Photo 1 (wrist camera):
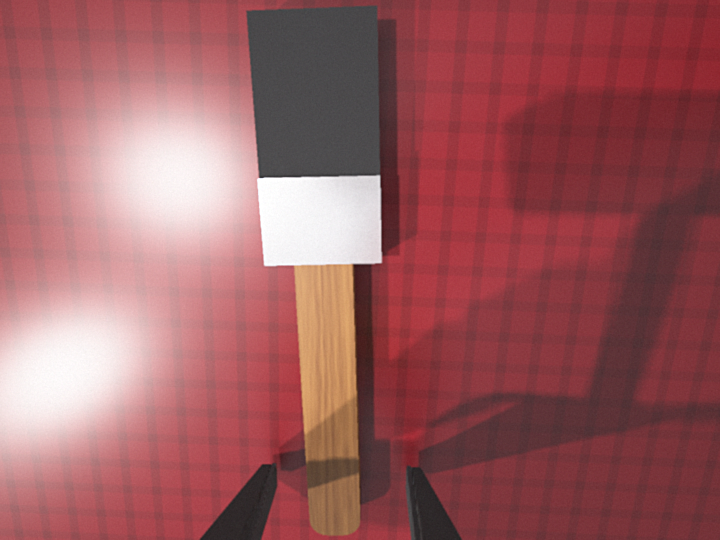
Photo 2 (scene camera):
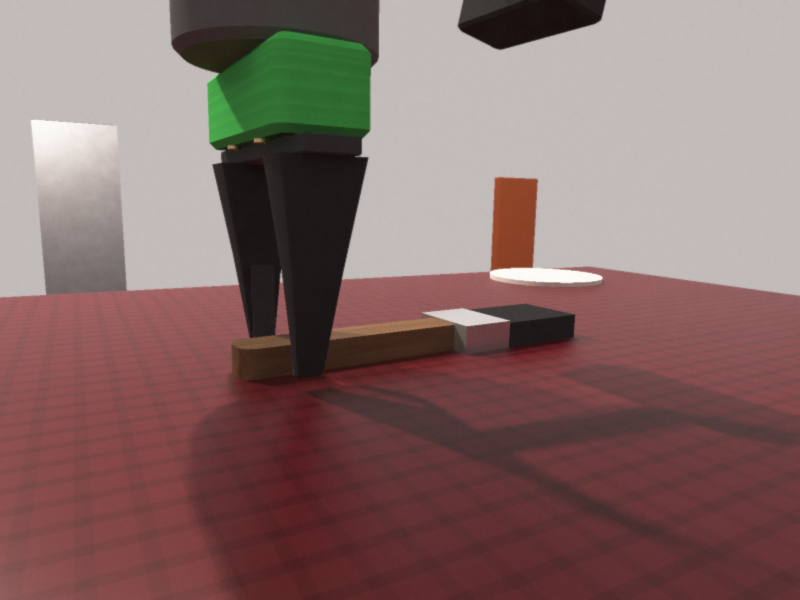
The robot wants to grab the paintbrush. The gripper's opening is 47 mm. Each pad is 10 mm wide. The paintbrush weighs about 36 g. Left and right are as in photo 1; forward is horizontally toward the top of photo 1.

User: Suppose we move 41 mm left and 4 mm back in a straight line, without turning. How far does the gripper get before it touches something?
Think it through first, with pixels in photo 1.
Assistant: Path of the gripper's tip: [341, 475] to [230, 481]
Height above the table: 5 mm to 5 mm
After 18 mm, a finger hits the paintbrush at [358, 505].
Answer: About 18 mm
